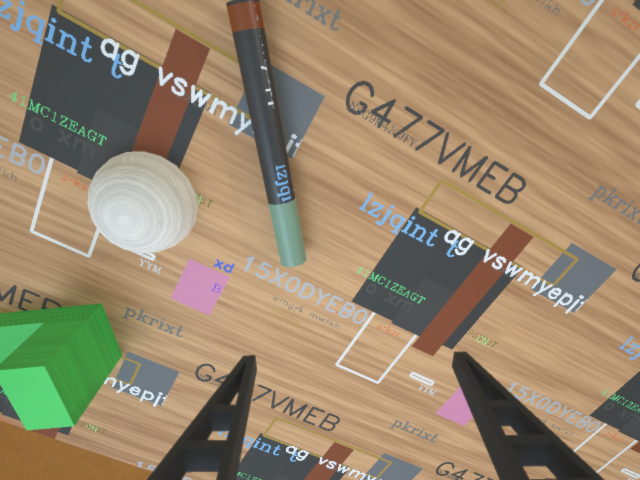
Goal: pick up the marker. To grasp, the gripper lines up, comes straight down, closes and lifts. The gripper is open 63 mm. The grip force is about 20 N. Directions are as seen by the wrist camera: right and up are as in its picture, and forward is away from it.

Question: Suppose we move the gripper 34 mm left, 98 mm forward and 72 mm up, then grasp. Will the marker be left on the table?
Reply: No.
